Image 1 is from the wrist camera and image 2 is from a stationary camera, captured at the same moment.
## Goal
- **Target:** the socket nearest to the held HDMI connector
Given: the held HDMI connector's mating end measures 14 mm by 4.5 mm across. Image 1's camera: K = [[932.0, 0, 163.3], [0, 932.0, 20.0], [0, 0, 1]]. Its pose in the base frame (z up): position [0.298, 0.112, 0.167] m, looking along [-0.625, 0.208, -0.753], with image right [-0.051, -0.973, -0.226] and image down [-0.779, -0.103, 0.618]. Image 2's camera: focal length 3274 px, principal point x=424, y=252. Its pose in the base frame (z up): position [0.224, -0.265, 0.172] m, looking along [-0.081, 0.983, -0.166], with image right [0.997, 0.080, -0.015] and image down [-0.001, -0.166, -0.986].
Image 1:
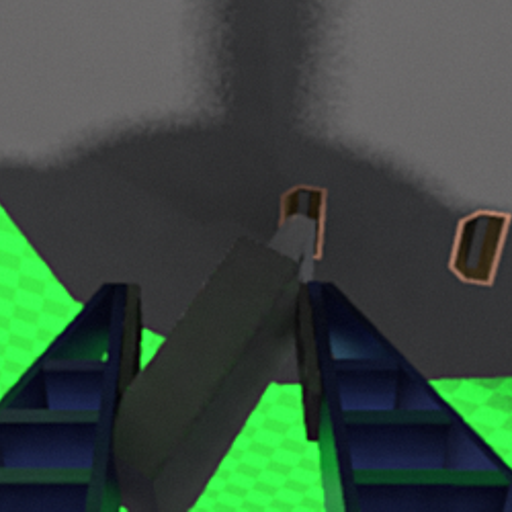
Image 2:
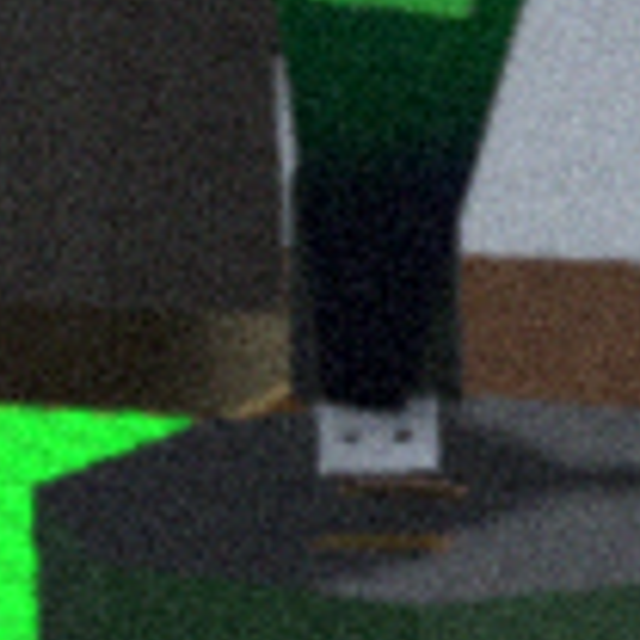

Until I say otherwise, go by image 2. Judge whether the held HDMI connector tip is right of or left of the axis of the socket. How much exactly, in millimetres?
Left, 2.5 mm

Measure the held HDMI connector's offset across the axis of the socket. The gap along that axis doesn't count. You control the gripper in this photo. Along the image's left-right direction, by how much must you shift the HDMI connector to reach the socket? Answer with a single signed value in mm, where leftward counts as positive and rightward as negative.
-2.5 mm

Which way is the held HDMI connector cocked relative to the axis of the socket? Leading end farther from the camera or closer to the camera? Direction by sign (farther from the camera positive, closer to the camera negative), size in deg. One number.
-21.7

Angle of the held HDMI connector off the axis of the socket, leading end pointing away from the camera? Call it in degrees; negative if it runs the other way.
-21.7
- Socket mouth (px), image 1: x=301, y=221
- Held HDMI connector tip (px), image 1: x=301, y=243
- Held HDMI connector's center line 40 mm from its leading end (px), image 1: x=142, y=479
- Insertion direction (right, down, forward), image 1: [0.23, -0.62, 0.75]
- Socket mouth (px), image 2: x=400, y=490
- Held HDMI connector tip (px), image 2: x=379, y=475
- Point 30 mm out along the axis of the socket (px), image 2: x=396, y=244
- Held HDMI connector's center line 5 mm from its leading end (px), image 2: x=378, y=433
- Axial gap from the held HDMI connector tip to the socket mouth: 1.9 mm
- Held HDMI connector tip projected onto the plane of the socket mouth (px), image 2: x=379, y=490
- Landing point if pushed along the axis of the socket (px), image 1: x=302, y=232
